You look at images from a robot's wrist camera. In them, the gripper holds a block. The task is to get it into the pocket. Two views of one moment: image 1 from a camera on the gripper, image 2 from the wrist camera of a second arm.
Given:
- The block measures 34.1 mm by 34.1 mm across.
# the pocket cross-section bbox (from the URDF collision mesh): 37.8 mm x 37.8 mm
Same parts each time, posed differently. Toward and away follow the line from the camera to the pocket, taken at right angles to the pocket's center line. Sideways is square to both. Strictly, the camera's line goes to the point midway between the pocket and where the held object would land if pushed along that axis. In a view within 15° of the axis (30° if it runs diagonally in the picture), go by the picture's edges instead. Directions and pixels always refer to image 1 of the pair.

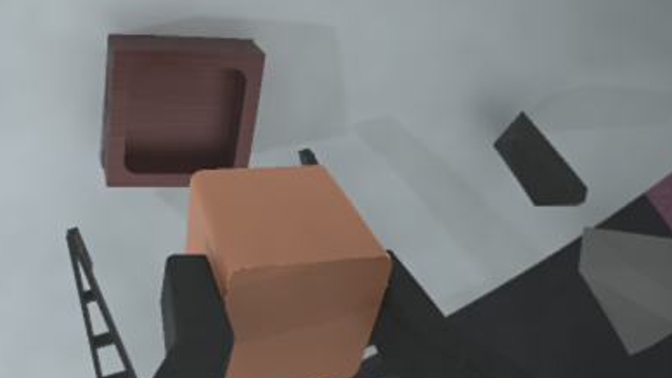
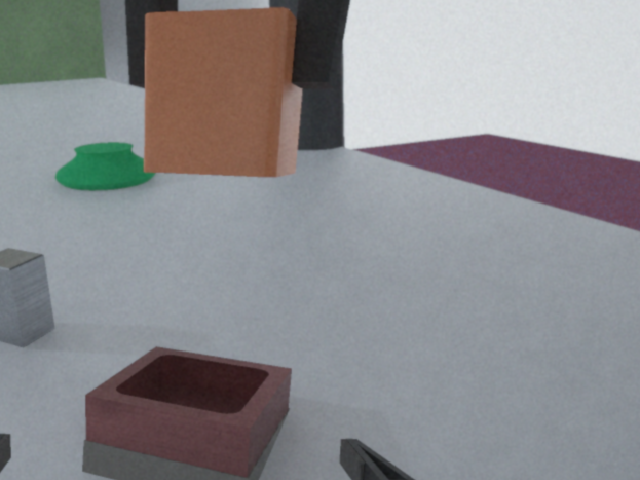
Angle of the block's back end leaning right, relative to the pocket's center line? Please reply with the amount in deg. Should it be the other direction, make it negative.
0
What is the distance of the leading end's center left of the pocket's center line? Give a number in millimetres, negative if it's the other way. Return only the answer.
-5
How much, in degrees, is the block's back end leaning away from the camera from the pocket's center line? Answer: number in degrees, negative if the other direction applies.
0
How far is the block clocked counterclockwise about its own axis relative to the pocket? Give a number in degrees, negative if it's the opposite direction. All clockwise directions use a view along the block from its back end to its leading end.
3
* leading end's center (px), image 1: (254, 229)

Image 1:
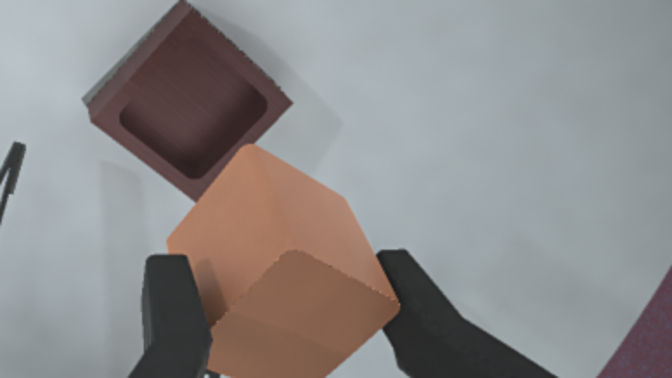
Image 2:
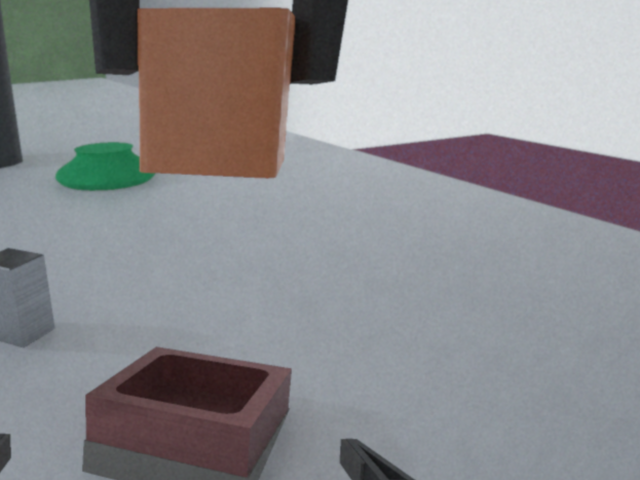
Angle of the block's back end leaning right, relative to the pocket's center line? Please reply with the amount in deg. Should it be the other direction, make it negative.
-5
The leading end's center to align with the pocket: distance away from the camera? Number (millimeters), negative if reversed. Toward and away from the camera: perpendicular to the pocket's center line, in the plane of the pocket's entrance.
-4
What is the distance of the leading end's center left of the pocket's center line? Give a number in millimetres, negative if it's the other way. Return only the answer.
0
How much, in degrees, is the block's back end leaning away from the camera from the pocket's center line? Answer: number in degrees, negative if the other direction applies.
4
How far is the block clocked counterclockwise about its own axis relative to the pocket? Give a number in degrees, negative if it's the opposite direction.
10
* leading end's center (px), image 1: (258, 223)

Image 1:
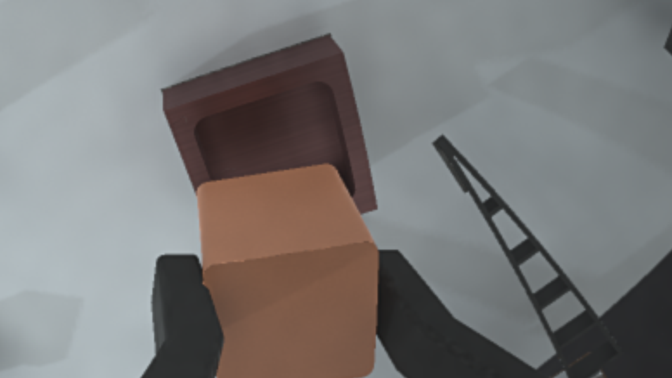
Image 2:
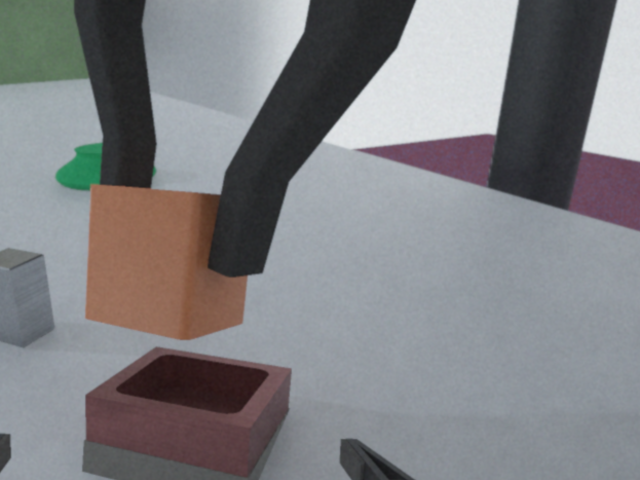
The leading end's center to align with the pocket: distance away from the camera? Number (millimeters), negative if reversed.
-8
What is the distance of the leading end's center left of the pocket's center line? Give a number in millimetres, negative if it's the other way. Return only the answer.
7
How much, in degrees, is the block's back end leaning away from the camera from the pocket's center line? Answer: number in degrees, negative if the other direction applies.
-5
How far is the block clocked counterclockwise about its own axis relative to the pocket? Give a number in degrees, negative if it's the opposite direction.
-10
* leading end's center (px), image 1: (272, 236)

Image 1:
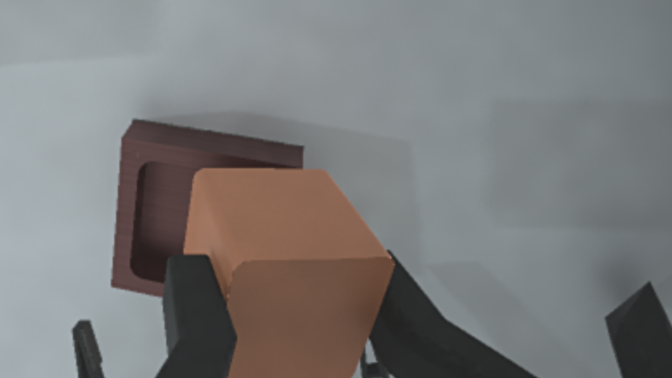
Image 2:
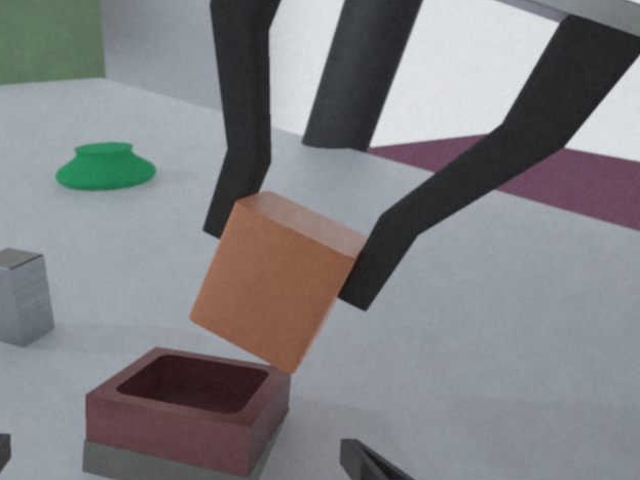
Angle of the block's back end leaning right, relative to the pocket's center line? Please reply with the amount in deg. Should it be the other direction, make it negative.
21
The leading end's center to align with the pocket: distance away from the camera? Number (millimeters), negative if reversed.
13
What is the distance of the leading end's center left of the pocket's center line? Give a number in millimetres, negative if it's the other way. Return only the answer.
-13
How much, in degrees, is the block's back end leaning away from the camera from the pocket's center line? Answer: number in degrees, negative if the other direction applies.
1
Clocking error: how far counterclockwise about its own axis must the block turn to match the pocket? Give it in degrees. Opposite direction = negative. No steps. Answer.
0
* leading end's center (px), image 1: (253, 231)

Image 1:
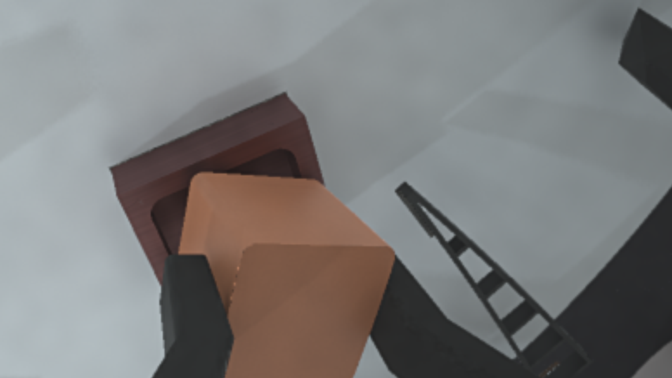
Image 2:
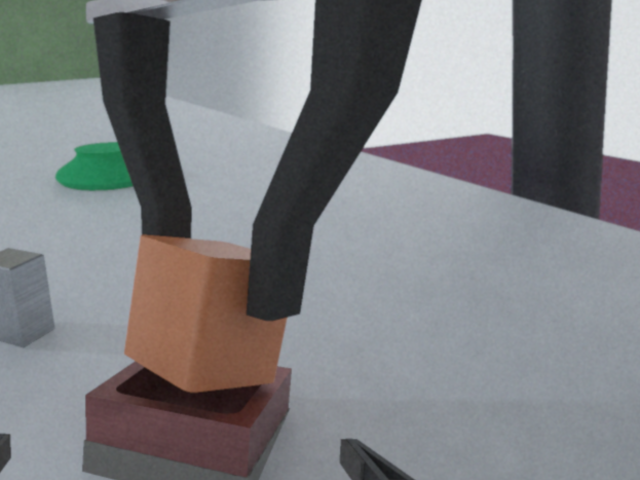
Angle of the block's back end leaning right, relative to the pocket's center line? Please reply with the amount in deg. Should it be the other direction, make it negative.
6
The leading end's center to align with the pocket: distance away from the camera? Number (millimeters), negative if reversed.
0
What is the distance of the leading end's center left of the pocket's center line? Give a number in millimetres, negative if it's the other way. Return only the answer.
-1
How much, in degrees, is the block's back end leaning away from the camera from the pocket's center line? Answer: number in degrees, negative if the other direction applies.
-5
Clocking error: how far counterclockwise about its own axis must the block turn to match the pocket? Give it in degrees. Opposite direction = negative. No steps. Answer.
31
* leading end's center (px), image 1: (247, 241)
